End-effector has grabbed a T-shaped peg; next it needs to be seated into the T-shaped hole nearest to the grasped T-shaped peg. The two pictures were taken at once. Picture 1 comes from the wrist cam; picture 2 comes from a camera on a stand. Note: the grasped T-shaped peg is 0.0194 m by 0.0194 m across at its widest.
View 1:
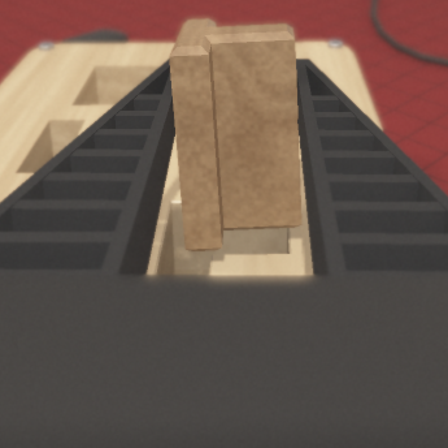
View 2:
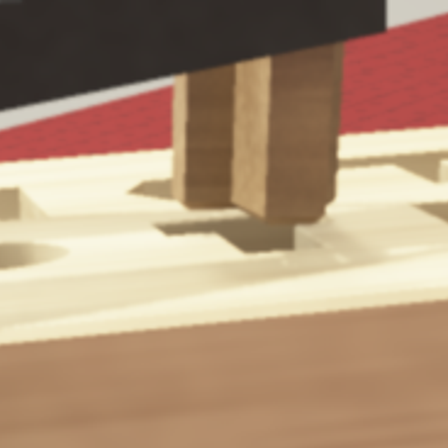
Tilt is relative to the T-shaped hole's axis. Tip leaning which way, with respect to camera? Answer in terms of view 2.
Toward the camera.
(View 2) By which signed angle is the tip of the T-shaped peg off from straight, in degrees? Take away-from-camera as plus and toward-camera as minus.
-3°
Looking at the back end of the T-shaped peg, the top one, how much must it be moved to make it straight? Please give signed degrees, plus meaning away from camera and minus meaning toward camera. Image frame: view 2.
-3°
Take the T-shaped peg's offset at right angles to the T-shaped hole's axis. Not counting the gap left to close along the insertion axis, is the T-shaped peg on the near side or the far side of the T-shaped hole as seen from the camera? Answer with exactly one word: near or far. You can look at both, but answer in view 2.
near
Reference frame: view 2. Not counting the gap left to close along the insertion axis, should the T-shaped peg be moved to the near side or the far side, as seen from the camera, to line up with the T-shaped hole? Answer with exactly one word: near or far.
far
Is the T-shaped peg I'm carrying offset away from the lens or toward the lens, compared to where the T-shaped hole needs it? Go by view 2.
It's offset toward the lens.
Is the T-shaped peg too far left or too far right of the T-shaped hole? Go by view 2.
right
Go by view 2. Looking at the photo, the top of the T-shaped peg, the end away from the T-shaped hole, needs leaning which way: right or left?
left
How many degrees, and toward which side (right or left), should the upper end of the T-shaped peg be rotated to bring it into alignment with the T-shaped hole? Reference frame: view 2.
3° to the left
